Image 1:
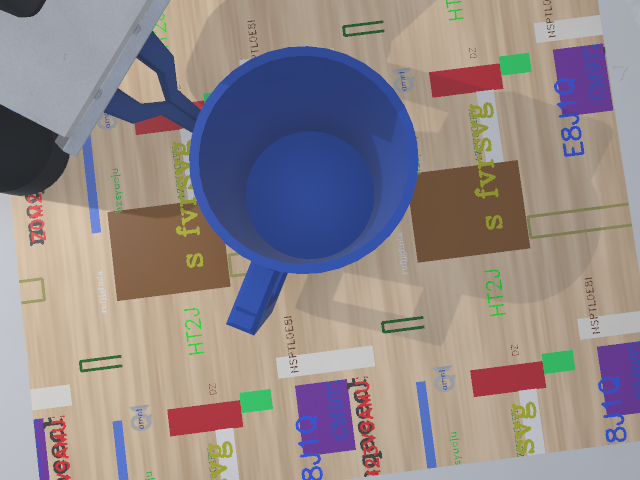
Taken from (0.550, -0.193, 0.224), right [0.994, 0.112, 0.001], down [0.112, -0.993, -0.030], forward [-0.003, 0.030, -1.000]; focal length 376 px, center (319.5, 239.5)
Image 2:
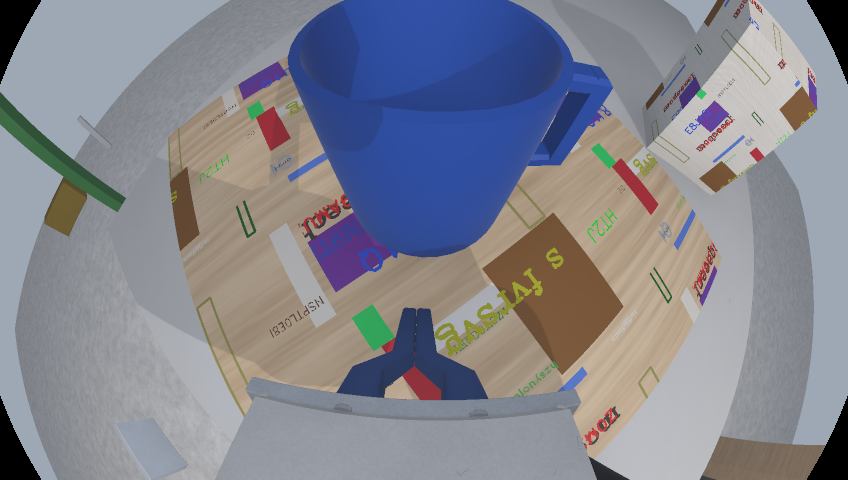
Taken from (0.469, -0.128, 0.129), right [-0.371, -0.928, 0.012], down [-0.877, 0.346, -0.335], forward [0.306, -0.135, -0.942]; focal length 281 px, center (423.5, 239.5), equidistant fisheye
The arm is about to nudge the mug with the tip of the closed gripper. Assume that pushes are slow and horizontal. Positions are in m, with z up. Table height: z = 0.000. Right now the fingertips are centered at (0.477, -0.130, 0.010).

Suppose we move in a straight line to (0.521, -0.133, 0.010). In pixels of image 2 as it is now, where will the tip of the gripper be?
(388, 223)

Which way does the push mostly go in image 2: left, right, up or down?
up

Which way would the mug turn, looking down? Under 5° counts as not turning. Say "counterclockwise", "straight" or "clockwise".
clockwise
